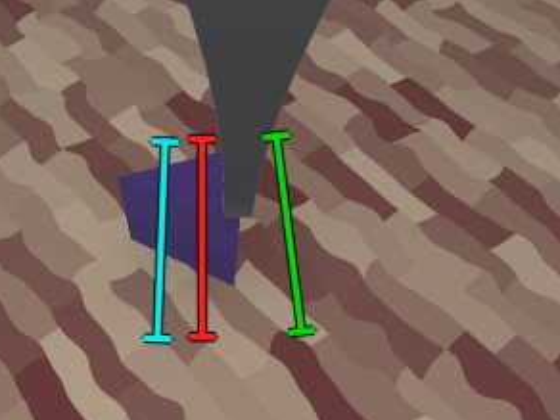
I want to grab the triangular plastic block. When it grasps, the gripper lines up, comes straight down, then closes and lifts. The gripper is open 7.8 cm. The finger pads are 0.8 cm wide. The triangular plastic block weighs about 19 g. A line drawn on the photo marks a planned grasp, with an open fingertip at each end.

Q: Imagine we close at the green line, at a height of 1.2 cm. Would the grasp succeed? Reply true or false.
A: false
